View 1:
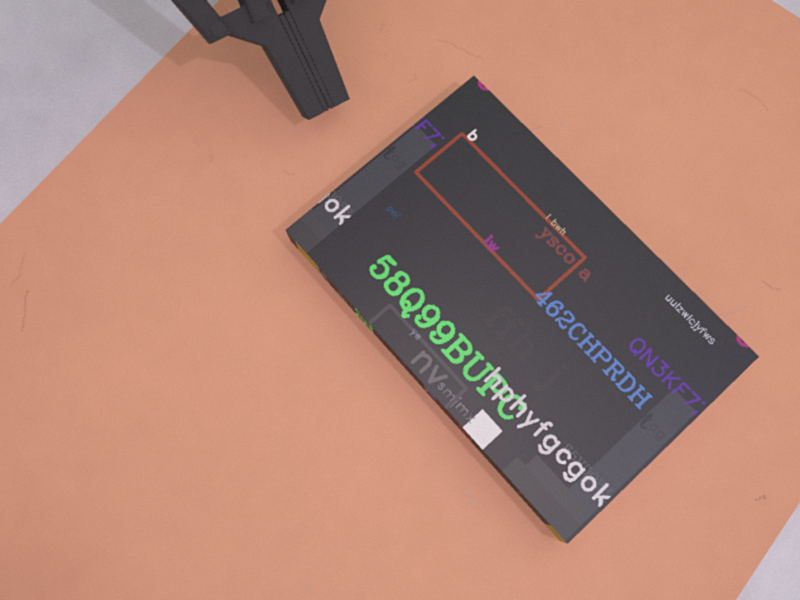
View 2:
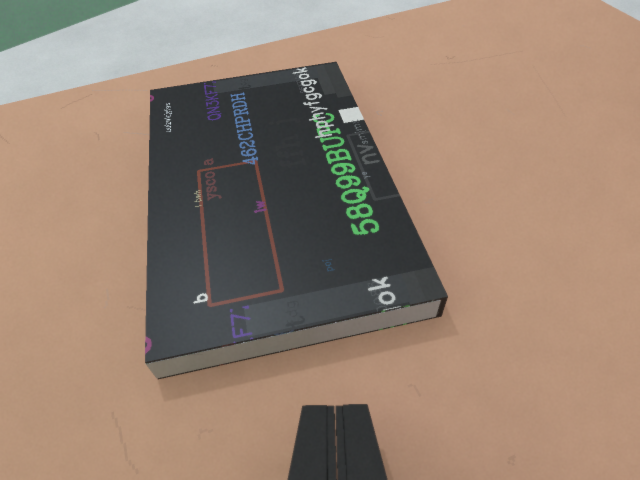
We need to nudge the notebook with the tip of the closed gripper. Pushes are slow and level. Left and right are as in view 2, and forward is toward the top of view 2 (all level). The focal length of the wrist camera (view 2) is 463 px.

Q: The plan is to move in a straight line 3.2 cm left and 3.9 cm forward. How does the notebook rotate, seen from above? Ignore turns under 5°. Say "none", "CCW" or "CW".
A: CW

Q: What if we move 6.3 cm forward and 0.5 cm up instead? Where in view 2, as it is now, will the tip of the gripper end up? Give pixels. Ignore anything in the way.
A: [331, 226]

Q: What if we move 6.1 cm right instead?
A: [581, 427]

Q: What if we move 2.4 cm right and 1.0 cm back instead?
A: [437, 474]

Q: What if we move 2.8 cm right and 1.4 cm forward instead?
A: [437, 375]
